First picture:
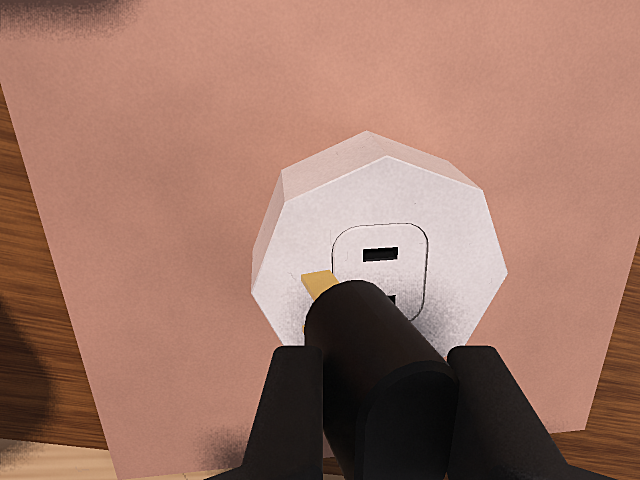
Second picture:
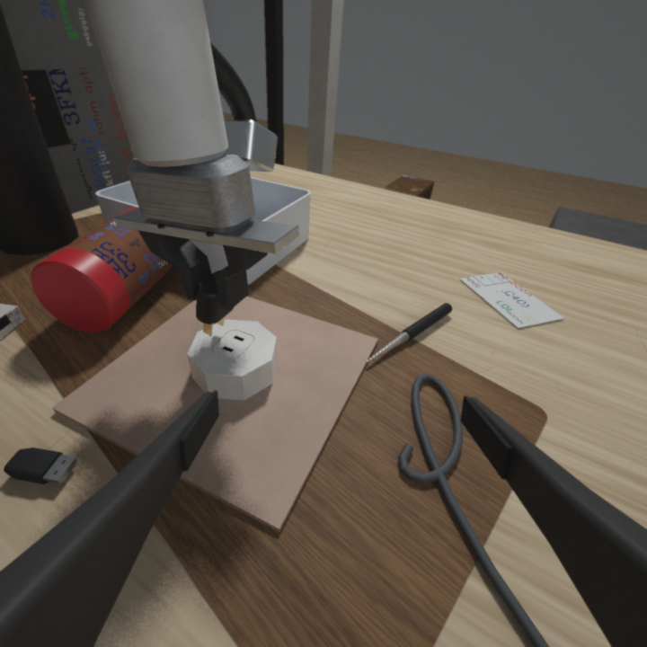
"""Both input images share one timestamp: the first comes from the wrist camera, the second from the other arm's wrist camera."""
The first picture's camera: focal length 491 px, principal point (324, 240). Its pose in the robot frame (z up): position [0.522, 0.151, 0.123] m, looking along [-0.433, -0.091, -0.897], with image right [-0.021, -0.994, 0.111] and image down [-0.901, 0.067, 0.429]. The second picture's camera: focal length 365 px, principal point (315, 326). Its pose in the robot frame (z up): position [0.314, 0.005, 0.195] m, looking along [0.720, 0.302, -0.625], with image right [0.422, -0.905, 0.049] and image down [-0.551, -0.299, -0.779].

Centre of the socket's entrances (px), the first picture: (379, 278)
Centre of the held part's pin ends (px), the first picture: (315, 300)
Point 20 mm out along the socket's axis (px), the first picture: (401, 330)
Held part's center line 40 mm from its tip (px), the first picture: (402, 437)
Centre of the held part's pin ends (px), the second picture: (213, 329)
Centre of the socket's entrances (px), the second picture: (233, 343)
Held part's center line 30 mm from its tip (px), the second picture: (216, 296)
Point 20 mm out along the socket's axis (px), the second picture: (230, 320)
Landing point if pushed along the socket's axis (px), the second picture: (214, 336)
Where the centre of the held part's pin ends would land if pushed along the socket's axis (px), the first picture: (312, 283)

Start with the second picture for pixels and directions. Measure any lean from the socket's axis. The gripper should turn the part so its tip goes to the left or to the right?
So the tip goes to the right.

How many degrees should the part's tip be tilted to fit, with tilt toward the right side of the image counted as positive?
10°

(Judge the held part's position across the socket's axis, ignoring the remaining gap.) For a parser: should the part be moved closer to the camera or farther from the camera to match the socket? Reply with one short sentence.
It should be moved closer to the camera.

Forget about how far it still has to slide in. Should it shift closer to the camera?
Yes

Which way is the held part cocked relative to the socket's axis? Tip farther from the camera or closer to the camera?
Farther

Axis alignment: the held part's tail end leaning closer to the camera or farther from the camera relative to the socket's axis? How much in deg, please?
Closer, 9°

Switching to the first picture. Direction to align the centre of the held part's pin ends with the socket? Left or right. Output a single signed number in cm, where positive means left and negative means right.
-1.5

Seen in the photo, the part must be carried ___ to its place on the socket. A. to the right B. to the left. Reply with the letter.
A
